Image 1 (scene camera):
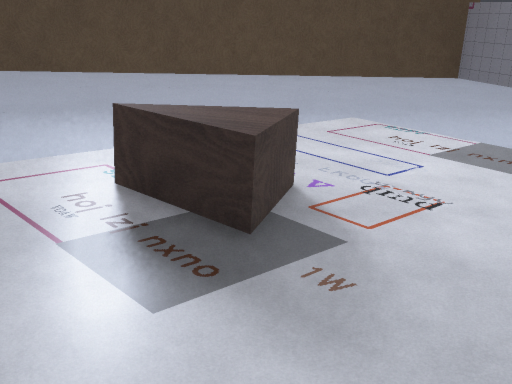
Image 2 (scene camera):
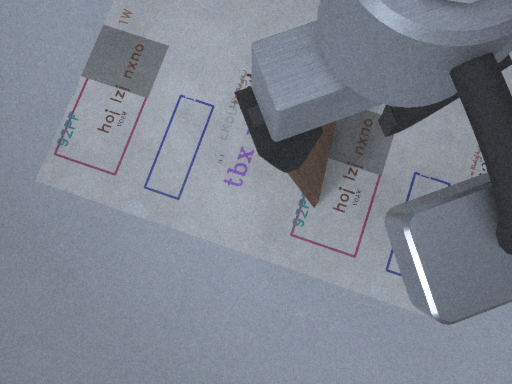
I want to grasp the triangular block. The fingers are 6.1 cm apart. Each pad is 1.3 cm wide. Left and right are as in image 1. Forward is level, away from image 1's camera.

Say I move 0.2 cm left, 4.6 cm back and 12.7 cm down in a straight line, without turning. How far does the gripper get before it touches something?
About 12.5 cm
